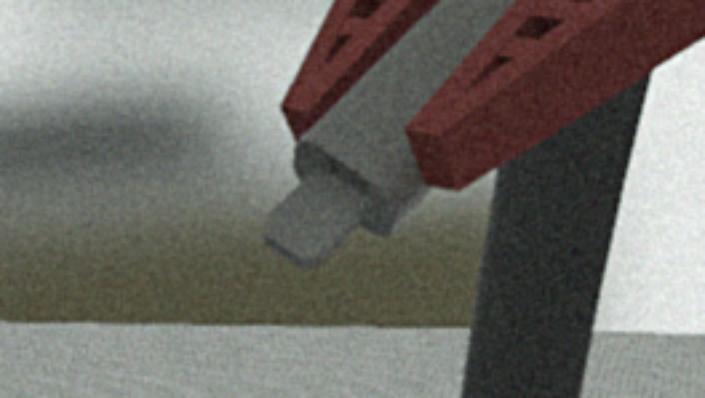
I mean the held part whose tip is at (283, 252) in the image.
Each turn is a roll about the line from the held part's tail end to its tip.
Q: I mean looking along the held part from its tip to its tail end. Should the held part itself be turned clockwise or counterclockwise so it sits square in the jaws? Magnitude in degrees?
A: counterclockwise, 32°
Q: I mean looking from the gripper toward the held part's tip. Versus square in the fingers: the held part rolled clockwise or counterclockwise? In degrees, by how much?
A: counterclockwise, 32°
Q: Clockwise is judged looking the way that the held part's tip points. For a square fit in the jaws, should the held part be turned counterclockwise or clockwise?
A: clockwise
